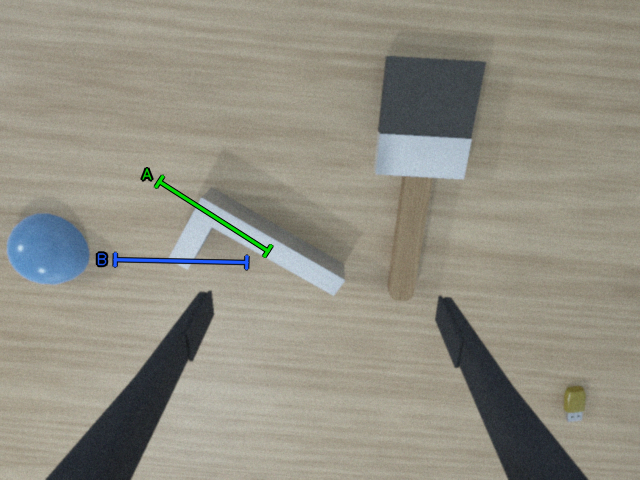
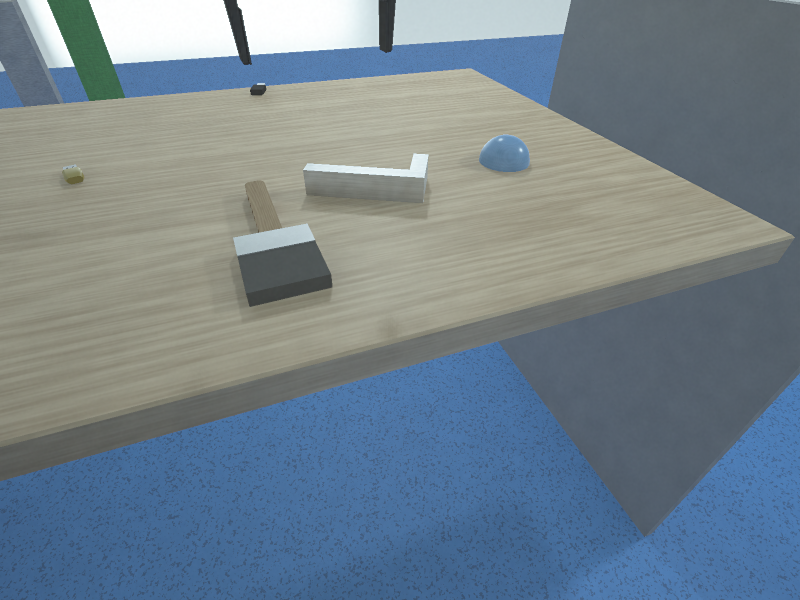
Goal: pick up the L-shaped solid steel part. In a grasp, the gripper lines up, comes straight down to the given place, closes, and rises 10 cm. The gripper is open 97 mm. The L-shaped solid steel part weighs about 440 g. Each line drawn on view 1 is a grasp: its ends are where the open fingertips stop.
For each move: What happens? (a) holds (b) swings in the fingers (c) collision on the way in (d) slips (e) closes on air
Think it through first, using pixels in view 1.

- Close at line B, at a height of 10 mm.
Open fingertips: (115, 259) and (246, 262)
Way in: clear.
The fingers overlap it by 16 mm from their tips.
They meet a corner or a slope.
That's too steep for friction to hold.
Answer: d
